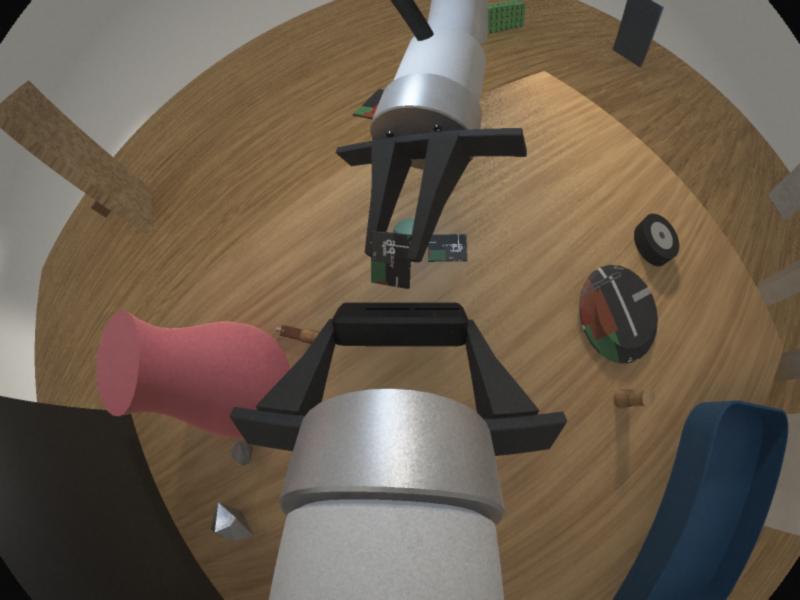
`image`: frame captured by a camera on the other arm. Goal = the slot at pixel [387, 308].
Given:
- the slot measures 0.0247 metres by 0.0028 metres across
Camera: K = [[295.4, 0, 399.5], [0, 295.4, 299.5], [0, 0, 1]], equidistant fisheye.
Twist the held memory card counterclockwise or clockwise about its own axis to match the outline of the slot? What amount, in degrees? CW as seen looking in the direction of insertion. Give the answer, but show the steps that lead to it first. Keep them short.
Across its leading end, its midline runs from [372, 282] to [409, 288]
Matched to the slot, that would run from [370, 284] to [410, 286]
So it's rolled about 19° clockwise
Answer: 19 deg counterclockwise
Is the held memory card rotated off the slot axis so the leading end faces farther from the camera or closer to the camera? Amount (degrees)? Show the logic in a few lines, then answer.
If it were straight, the held memory card would be seen about 71° from end-on
It's seen about 66° from end-on
Its tail end leans 71 - 66 = 5° closer to the camera, so its leading end points farther from the camera
Answer: 5 deg farther
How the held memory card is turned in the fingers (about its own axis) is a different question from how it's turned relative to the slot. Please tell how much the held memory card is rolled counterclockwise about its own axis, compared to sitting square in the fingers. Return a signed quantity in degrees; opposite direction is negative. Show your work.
Across its leading end, its midline runs from [372, 282] to [409, 288]
Square in the fingers, that would run from [373, 281] to [407, 290]
So it's rolled about 11° counterclockwise
Answer: 11
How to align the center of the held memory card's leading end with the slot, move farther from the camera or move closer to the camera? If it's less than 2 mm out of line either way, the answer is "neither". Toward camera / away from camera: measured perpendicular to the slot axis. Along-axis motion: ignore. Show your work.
Leading end at [390, 285], slot at [387, 308]
Gap along the axis ≈ 8.0 mm
Pushed straight in, it lands at [390, 297]
Its miss has a component of 10.8 px farther from the camera
Scale that way ≈ 0.65 px/mm
Offset = 10.8 / 0.65 = 16.6 mm
Answer: closer
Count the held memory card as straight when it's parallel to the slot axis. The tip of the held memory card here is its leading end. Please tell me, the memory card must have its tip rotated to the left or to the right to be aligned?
To the right.
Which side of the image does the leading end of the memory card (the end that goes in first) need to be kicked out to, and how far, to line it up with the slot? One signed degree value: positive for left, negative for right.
-2°
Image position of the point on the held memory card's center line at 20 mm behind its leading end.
[390, 253]
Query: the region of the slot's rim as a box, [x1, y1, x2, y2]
[365, 307, 410, 309]
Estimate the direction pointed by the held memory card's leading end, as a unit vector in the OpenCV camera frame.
[-0.02, 0.89, 0.45]
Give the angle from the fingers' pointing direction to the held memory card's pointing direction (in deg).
34
